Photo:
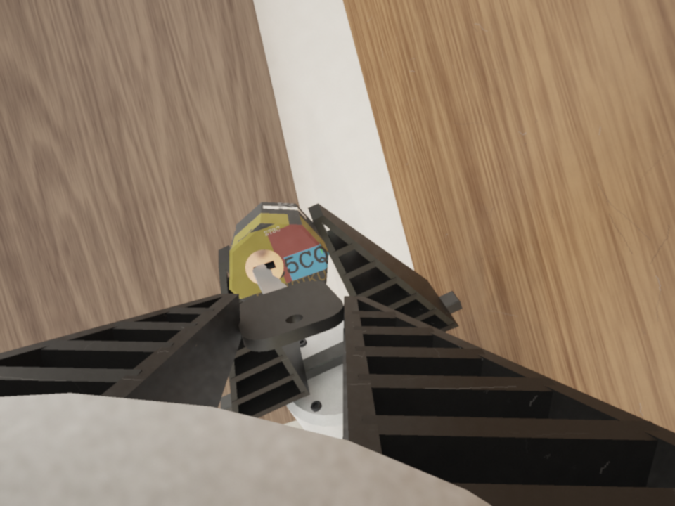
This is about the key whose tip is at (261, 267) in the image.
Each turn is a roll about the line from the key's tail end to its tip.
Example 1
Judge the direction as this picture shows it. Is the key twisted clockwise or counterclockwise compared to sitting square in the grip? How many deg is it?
12° counterclockwise
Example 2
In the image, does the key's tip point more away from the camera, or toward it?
Away
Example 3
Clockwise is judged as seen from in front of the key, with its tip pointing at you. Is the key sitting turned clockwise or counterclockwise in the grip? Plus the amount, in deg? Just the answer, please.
12° clockwise
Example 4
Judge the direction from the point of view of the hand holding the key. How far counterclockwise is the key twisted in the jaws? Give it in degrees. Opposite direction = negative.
+12
